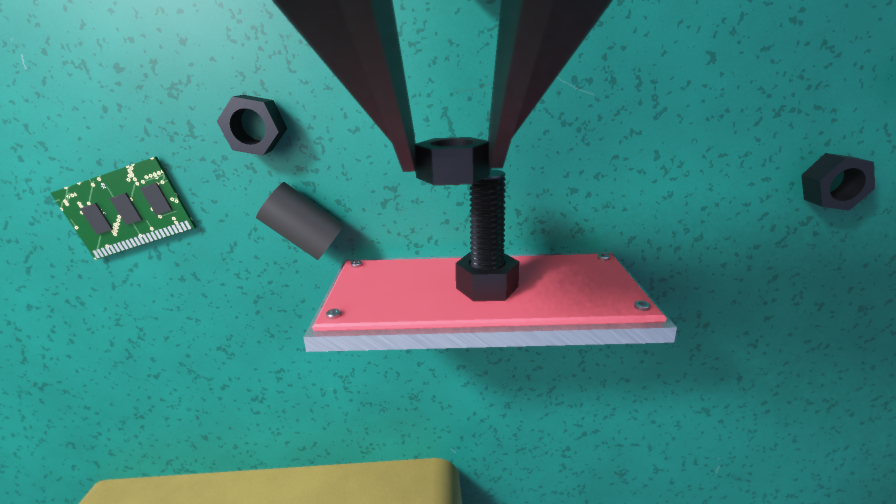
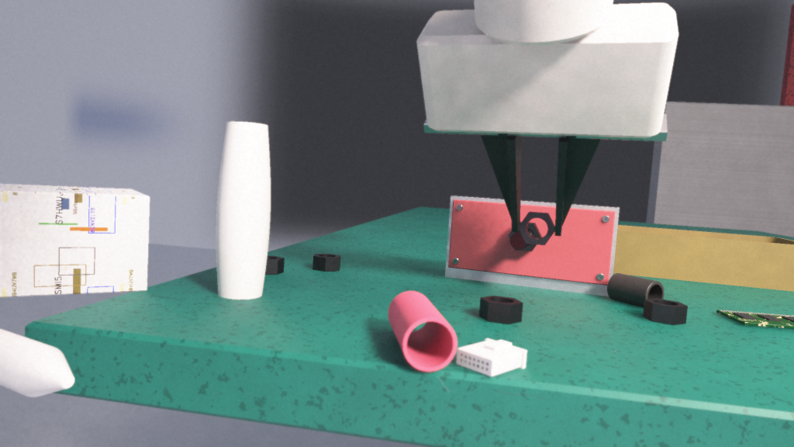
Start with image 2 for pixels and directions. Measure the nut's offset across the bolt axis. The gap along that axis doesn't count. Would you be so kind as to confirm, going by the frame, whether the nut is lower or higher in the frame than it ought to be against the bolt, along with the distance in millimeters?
Higher, 8 mm
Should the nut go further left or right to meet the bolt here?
left
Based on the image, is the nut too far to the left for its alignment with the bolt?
No
